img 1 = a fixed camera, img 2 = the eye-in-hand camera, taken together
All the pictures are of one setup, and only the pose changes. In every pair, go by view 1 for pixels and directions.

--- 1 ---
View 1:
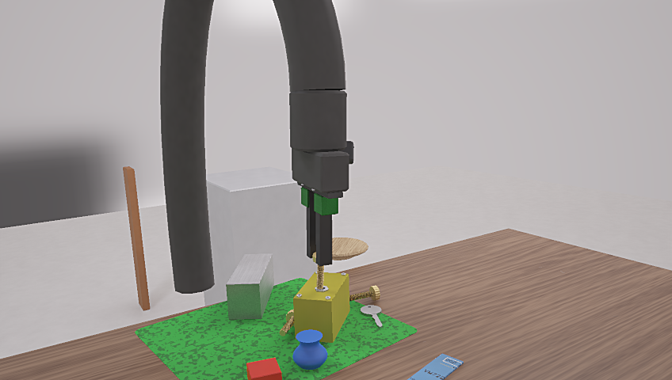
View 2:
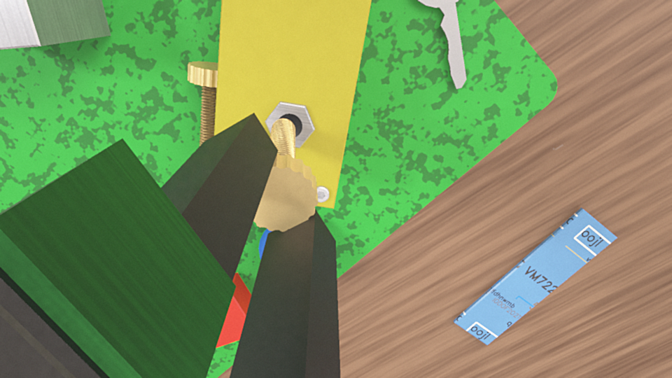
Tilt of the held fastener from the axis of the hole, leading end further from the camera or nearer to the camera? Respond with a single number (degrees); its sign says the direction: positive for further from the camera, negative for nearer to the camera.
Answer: 9

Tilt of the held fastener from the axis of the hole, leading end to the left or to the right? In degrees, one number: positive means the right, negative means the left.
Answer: -4
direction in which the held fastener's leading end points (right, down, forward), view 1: [-0.05, 0.94, 0.35]
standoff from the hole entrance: 1 mm

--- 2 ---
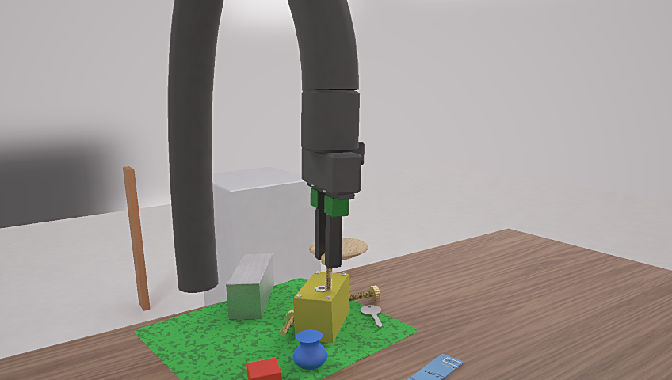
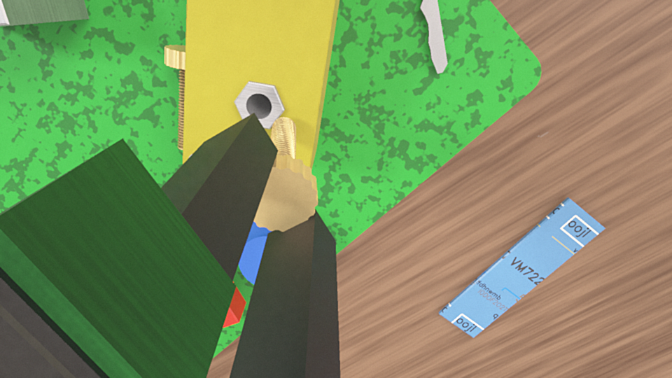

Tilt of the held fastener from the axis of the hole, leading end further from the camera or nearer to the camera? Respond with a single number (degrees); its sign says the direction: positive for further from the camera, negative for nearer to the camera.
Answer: 10

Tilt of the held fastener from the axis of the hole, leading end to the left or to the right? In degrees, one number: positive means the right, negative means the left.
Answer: -5
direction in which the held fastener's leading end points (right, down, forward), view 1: [-0.06, 0.93, 0.36]
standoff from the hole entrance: 1 mm

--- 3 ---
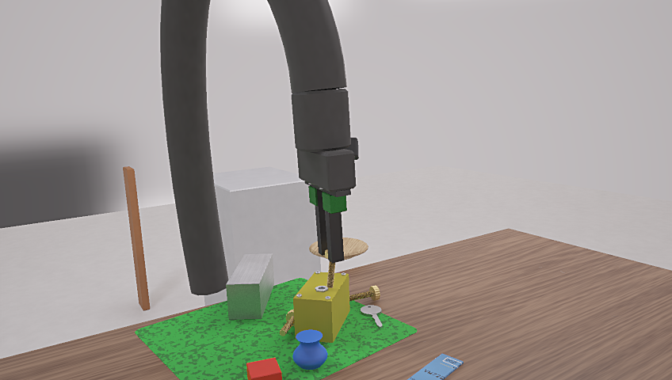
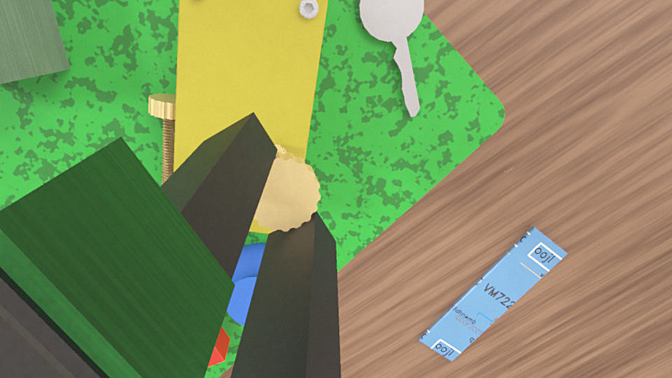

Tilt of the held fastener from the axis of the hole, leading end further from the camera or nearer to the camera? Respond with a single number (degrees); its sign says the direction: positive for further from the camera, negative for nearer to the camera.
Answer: -3

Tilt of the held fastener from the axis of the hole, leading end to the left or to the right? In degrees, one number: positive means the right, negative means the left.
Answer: -8
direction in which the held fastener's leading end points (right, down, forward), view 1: [-0.10, 0.98, 0.15]
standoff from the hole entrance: 1 mm

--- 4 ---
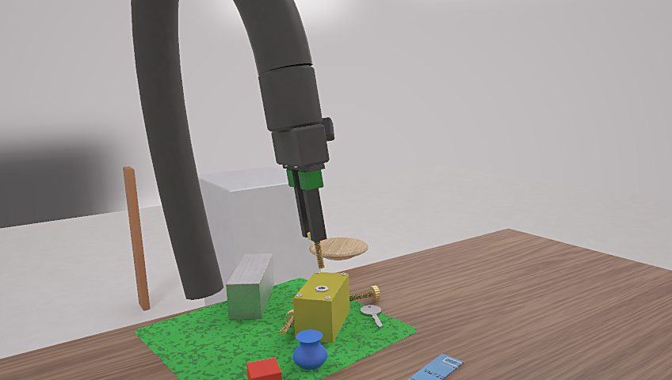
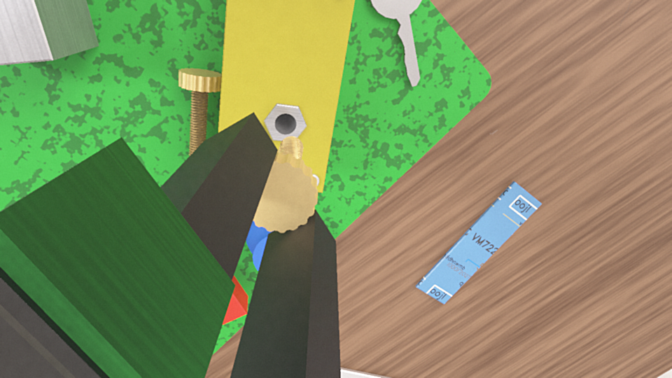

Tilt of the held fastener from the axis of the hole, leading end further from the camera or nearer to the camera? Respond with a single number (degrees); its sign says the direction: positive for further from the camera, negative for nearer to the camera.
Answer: -3

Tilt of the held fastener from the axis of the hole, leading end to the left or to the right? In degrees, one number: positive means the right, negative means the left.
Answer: 7
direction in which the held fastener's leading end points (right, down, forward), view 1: [0.16, 0.98, 0.15]
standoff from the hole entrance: 25 mm
